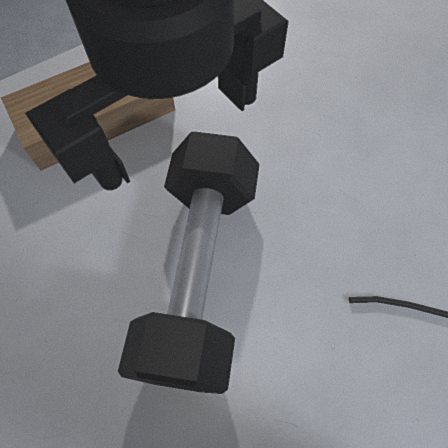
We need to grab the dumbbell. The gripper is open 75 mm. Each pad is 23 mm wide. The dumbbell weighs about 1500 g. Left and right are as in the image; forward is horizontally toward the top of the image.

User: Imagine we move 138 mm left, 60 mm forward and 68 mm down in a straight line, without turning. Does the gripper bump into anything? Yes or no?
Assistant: No
